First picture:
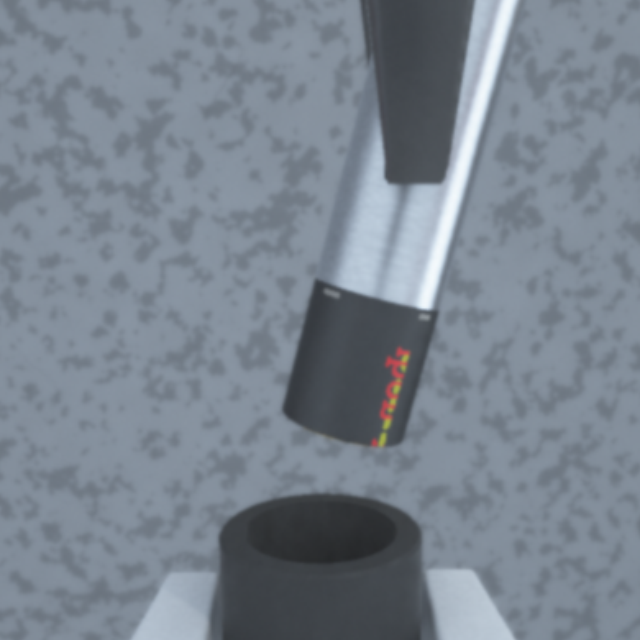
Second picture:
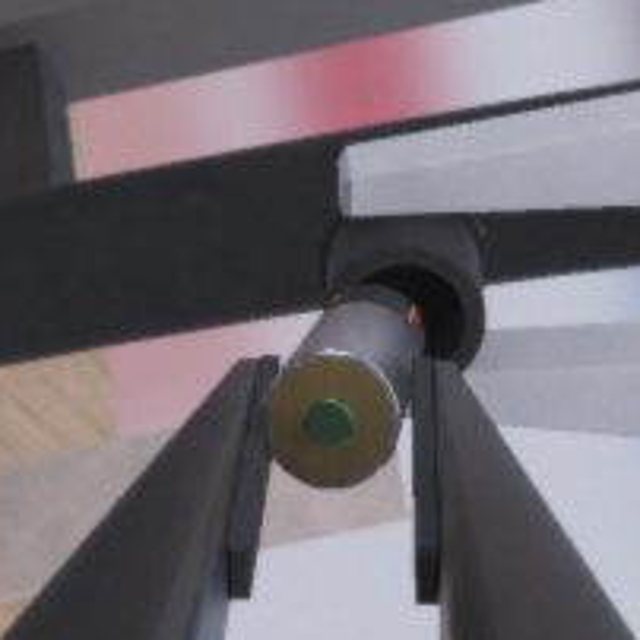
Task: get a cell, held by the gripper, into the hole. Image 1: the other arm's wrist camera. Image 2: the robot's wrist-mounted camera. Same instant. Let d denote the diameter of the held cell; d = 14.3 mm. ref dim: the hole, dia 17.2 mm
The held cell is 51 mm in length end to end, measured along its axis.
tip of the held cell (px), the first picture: (341,427)
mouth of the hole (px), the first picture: (320,529)
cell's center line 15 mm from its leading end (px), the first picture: (375,299)
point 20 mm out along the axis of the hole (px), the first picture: (318,356)
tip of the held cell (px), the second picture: (371,337)
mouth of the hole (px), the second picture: (404,321)
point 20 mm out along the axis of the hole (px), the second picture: (405,386)
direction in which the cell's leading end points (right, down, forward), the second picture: [0.11, -0.05, 0.99]
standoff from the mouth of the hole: 10.6 mm
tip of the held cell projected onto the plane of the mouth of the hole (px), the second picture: (372,305)
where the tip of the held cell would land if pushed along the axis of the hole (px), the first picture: (342,514)
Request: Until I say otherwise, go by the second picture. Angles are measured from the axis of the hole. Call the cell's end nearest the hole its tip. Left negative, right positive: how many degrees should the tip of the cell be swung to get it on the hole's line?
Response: -4°
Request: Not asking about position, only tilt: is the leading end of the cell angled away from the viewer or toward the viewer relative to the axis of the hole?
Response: away
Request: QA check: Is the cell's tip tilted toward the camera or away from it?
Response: The tip is tilted 15° away from the camera.
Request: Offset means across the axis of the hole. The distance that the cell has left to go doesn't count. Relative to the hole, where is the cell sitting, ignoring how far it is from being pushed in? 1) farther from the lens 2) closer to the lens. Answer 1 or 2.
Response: 2
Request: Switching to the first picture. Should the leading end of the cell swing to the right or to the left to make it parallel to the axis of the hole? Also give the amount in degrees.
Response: 15° right
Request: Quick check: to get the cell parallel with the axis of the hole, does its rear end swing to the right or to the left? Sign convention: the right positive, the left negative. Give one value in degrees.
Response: -15
